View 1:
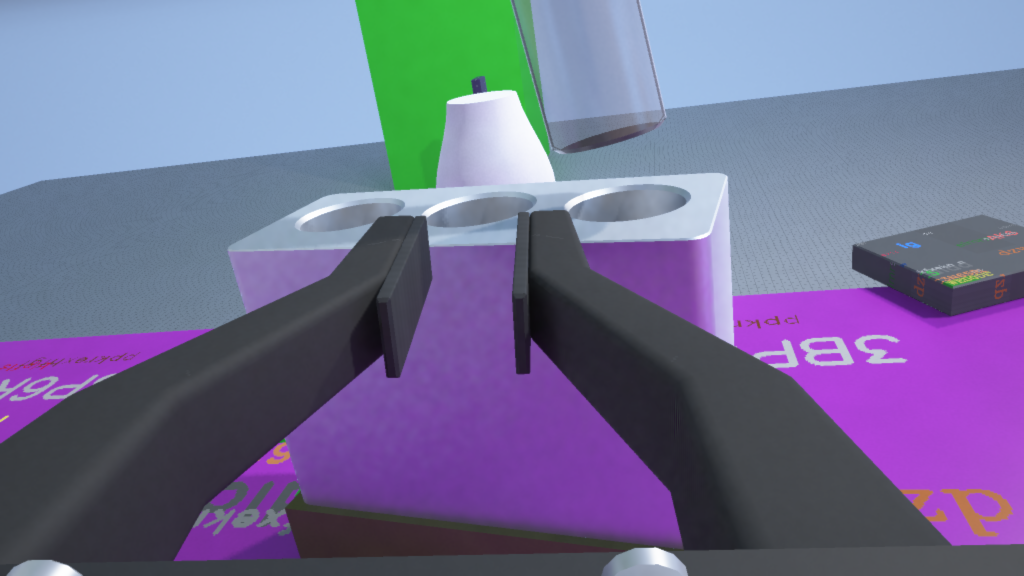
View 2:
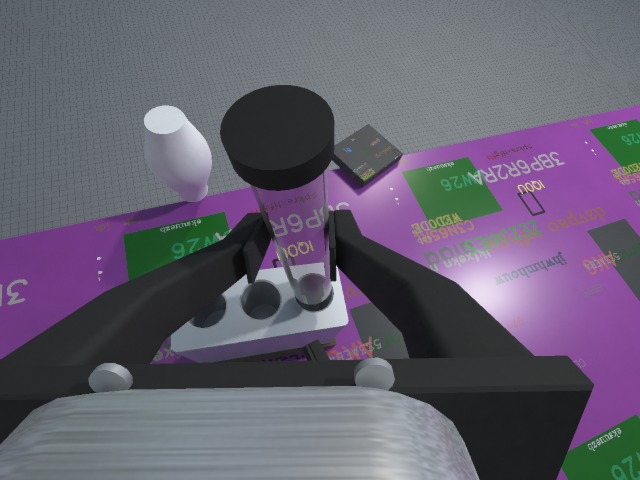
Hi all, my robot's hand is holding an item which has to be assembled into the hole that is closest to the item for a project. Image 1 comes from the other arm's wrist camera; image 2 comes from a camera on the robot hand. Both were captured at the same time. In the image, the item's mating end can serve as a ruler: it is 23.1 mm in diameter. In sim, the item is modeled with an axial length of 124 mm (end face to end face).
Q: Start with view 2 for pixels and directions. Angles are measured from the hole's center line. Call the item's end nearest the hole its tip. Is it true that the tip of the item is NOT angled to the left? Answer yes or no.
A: yes
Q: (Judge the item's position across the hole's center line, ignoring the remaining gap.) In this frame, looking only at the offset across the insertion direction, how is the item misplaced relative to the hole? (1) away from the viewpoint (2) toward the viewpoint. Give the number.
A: 2
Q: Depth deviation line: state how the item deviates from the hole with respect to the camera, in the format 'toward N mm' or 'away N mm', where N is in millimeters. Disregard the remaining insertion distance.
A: toward 0.7 mm
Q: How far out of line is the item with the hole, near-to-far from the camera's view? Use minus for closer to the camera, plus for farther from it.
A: -0.7 mm
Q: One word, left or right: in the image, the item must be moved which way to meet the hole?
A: right
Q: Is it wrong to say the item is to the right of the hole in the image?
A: Yes
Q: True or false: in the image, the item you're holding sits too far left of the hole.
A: True
